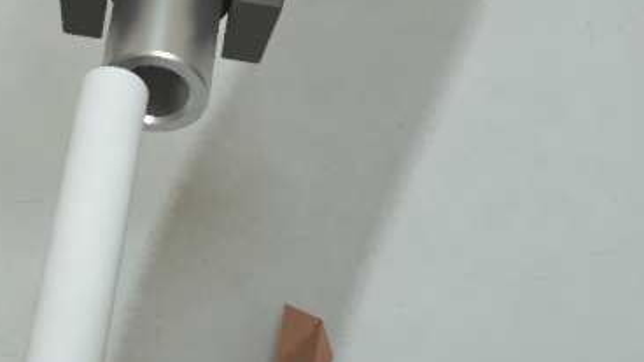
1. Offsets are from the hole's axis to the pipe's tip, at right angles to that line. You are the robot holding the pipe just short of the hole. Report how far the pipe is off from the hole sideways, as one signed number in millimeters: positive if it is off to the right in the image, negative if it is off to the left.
-5.3 mm

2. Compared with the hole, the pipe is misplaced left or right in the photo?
Left

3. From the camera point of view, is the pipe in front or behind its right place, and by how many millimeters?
In front, 2.1 mm

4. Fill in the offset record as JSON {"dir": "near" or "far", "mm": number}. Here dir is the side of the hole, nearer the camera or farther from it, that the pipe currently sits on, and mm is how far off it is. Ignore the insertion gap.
{"dir": "near", "mm": 2.1}

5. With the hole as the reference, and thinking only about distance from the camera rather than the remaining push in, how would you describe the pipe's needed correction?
Further from the camera
